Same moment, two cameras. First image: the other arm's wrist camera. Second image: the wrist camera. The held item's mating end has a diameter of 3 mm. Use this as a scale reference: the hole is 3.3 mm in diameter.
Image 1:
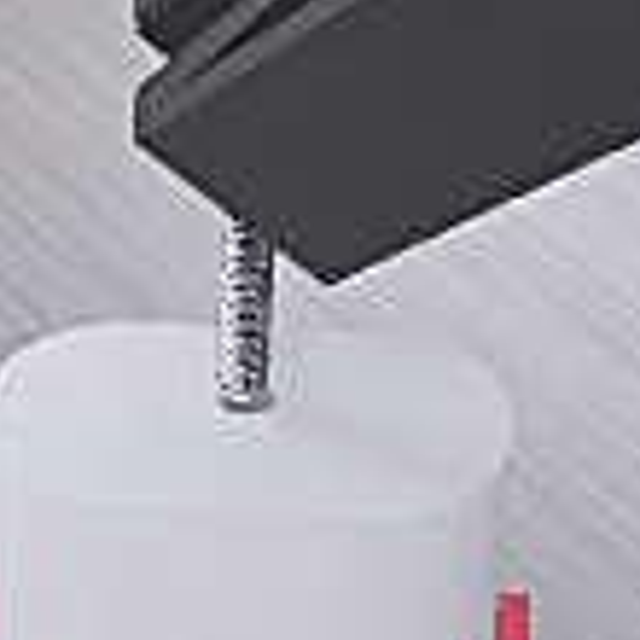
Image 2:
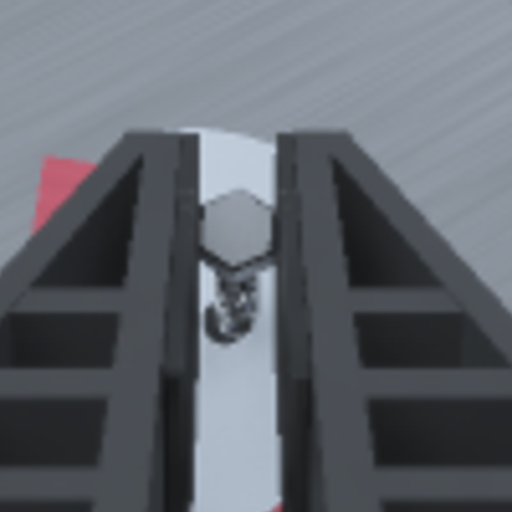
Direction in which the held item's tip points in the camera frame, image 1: [0.04, 0.69, 0.73]
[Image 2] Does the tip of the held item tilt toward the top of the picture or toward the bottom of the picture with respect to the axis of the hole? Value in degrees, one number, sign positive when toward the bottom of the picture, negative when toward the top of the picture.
0.0
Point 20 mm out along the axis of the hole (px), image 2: [283, 250]
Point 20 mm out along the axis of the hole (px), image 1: [259, 76]
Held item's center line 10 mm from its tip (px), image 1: [248, 248]
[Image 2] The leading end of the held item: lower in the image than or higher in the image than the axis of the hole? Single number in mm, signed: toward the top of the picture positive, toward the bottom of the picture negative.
0.3
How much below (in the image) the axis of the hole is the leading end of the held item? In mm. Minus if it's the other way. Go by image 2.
-0.3
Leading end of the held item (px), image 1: [242, 384]
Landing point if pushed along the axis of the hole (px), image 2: [235, 319]
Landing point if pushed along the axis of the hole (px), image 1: [242, 390]
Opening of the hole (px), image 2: [224, 322]
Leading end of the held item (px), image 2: [236, 317]
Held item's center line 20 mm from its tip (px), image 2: [236, 243]
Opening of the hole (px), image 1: [247, 399]
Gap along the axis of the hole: 0.4 mm
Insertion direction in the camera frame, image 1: [0.03, 0.81, 0.58]
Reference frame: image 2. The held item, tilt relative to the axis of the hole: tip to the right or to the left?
Right
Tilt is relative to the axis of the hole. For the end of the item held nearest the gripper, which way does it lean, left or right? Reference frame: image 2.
left
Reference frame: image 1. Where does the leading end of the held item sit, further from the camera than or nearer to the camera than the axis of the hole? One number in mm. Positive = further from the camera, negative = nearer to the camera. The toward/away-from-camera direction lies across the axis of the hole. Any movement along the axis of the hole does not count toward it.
0.9
